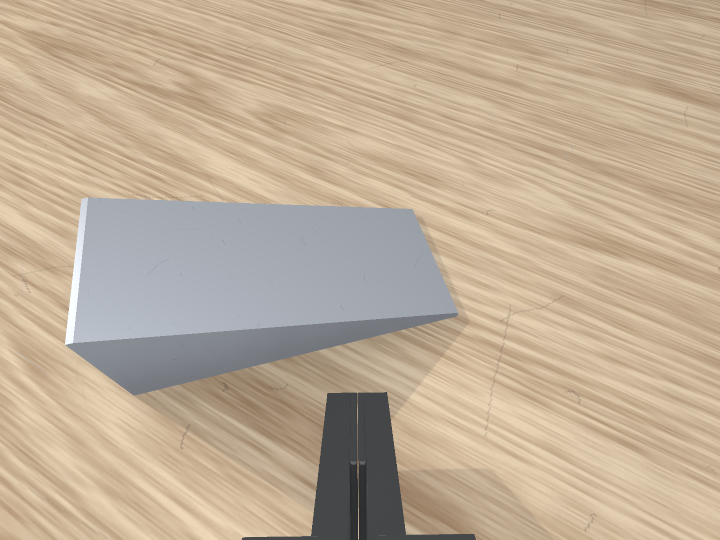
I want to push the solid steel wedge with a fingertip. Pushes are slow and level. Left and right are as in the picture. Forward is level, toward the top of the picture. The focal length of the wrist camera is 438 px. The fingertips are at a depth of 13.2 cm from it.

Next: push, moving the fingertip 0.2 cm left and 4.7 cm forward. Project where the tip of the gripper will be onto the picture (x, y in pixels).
[351, 292]

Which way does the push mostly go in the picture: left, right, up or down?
up

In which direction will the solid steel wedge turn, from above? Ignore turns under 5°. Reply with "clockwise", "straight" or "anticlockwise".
anticlockwise

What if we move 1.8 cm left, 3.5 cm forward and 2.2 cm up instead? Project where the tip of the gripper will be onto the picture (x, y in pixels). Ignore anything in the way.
[299, 288]

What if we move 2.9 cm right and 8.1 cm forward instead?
[430, 220]
